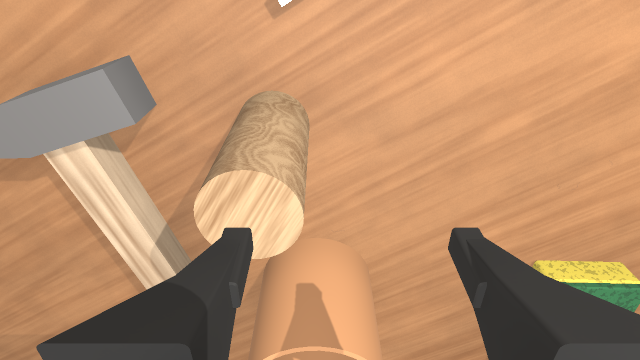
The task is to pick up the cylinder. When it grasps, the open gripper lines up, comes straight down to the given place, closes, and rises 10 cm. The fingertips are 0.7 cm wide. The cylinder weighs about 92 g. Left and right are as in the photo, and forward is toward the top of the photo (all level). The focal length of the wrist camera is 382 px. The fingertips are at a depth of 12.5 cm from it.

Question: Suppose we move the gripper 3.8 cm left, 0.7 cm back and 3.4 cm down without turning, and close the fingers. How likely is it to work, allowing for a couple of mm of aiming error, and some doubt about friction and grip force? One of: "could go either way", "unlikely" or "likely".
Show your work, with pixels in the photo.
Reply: Open fingertips: [175, 199] and [331, 199]
Their height above the table: 9.3 cm
Way in: clear.
The fingers overlap it by 0.5 cm from their tips.
Width at the pads: 4.3 cm
Once gripped, the pads press on it about 5° from head-on.
Weight: about 92 g
Center of mass: [264, 161], 0.6 cm horizontally from the middle of where it's gripped
The pads can hold that.
Answer: likely

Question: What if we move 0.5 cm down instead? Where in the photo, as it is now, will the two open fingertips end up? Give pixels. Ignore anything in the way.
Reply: [254, 229] and [445, 229]

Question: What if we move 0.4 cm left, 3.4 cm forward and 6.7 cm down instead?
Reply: [259, 77] and [408, 77]

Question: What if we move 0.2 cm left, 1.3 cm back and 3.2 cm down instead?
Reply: [261, 214] and [415, 214]

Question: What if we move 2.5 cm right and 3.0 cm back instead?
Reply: [327, 302] and [502, 302]
